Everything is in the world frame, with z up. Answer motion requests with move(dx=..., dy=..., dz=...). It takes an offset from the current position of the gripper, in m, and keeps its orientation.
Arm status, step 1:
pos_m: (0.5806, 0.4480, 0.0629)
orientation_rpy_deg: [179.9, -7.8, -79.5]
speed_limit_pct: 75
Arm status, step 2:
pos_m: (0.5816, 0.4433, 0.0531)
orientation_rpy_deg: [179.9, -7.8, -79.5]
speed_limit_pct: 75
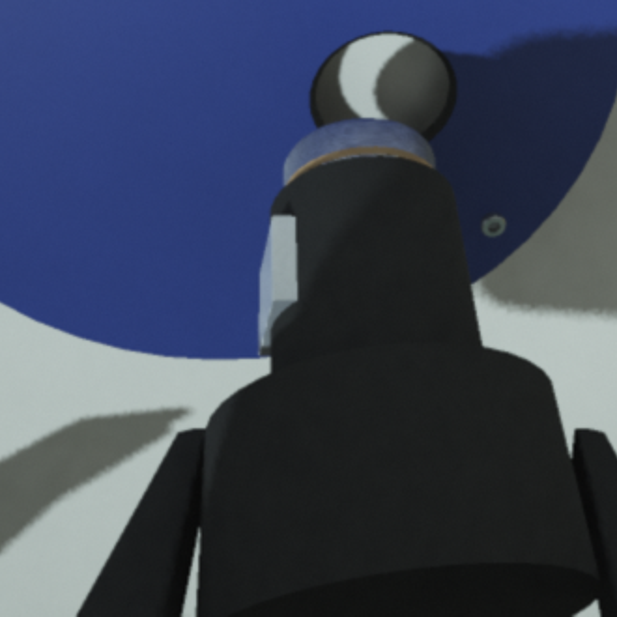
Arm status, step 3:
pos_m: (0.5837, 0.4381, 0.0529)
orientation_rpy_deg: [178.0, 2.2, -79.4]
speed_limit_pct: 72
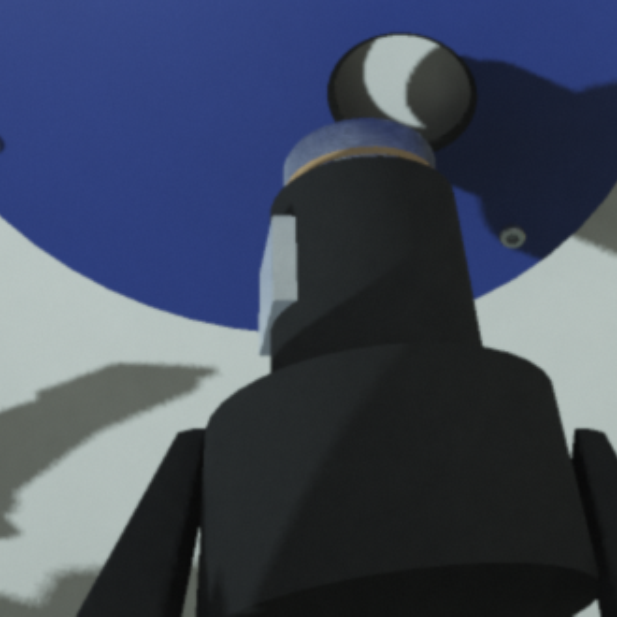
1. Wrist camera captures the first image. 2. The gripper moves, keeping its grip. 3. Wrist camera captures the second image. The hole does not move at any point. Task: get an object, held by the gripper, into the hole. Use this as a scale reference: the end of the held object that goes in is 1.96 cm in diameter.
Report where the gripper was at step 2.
(0.5816, 0.4433, 0.0531)
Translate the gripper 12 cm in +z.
move(dx=0.0000, dy=0.0000, dz=0.1200)
